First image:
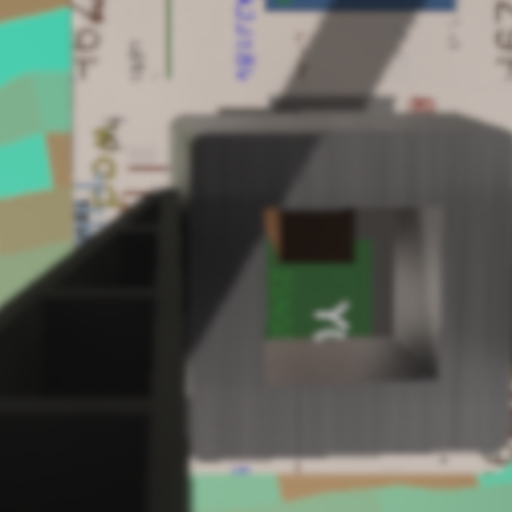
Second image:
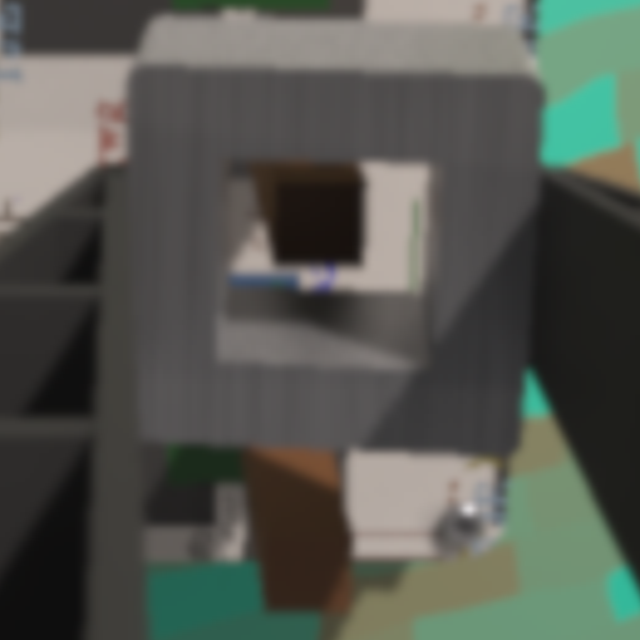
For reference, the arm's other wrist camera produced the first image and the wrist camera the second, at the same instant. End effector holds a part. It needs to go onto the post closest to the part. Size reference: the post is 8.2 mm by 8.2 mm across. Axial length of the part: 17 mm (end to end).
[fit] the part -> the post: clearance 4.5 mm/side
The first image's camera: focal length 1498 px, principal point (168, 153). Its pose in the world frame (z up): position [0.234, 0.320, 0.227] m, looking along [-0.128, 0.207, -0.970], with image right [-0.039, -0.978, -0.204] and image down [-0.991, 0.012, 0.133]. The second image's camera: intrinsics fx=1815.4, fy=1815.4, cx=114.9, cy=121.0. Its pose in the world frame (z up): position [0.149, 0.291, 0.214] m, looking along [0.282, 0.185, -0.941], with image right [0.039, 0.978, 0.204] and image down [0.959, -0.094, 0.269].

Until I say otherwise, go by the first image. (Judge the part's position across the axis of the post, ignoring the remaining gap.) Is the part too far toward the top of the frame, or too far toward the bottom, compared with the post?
Too far toward the bottom
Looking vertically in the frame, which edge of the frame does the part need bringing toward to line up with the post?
The top edge
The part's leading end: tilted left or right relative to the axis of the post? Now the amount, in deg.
6 deg left
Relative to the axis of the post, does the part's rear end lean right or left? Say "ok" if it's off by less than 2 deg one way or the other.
right
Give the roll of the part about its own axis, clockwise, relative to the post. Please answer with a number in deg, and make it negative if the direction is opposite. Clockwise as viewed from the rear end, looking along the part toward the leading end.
0
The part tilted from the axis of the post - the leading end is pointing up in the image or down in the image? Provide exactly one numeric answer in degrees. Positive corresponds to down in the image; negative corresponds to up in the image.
0
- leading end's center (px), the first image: (316, 260)
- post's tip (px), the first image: (317, 226)
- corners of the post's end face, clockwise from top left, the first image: (280, 189), (356, 189), (355, 264), (279, 264)
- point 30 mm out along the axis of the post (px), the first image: (351, 289)
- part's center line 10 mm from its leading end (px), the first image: (337, 280)
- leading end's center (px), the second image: (327, 196)
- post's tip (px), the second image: (320, 225)
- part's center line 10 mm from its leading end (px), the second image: (327, 235)
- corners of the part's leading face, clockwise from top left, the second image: (146, 14), (524, 23), (501, 372), (145, 356)
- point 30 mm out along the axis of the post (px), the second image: (364, 359)
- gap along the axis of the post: 2.0 mm
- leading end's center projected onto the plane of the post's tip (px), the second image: (324, 189)
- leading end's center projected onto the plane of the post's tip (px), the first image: (314, 257)
